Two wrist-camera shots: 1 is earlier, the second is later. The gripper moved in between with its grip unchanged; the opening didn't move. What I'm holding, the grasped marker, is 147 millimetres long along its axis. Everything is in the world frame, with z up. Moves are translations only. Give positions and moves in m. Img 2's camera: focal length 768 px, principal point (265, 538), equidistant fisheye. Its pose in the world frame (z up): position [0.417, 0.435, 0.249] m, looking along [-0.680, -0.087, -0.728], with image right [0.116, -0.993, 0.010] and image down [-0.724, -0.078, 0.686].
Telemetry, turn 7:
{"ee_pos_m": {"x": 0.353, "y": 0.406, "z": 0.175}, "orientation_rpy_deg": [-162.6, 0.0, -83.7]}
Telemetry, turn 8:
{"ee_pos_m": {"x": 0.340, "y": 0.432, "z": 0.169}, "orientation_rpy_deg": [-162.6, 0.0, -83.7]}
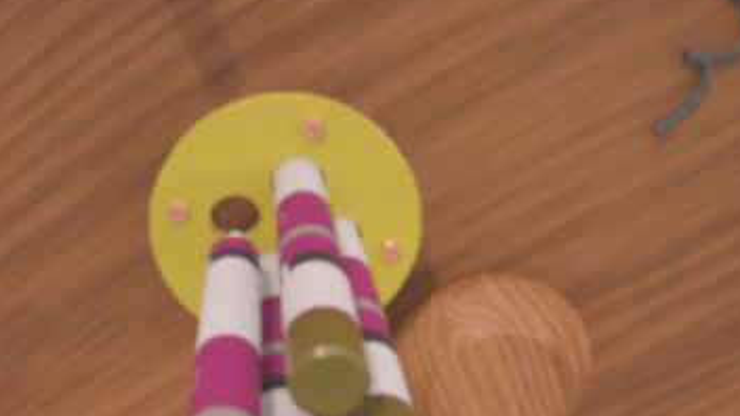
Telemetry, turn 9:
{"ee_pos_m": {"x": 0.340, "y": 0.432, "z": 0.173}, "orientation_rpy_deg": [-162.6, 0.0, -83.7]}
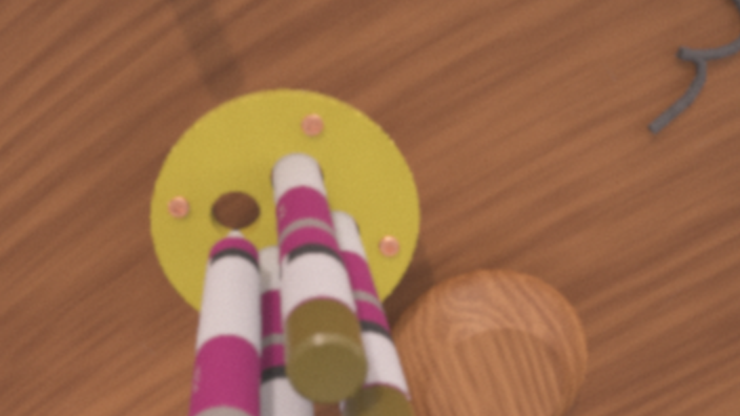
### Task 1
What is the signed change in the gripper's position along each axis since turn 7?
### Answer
{"x": -0.013, "y": 0.026, "z": -0.002}
